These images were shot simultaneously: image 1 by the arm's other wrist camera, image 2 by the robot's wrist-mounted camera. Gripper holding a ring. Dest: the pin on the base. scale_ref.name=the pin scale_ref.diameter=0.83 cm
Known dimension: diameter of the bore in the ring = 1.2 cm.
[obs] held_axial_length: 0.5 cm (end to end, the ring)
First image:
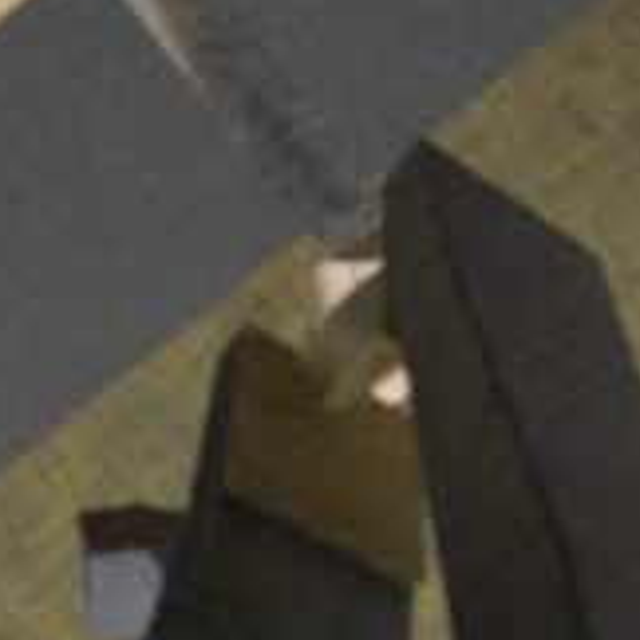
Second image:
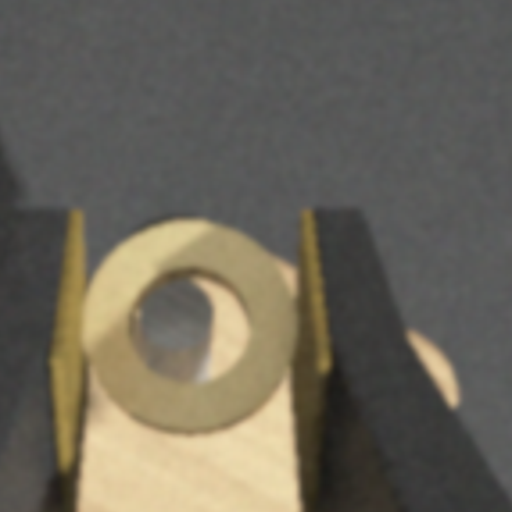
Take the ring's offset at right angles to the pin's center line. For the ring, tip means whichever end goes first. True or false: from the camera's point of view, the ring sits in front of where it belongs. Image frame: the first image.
True
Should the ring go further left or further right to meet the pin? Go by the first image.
right
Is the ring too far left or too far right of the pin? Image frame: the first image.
left
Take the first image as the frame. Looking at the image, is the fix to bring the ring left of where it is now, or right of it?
The fix is to bring it right.
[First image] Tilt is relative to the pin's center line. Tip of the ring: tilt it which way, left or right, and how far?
2.0° to the right
